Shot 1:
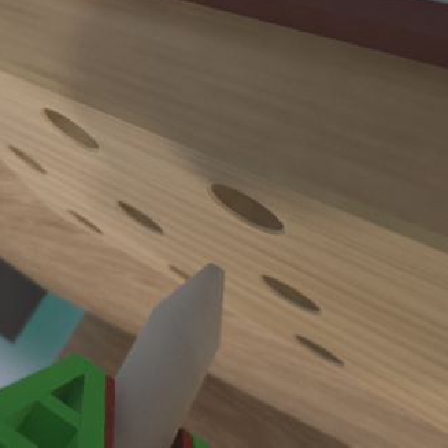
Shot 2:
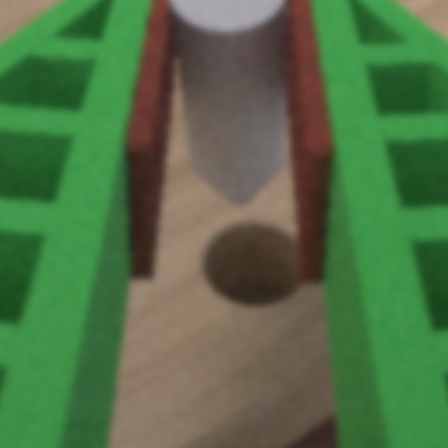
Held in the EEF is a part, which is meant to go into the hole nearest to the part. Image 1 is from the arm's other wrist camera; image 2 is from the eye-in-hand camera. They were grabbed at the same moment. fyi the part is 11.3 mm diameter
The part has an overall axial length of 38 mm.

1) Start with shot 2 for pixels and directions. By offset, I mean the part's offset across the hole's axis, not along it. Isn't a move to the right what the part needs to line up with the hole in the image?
Yes

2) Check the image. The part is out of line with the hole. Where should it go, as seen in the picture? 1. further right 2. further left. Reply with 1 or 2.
1

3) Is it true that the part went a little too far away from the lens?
Yes

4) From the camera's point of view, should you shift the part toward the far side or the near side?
The near side

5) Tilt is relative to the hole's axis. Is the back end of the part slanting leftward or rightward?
It slants leftward.
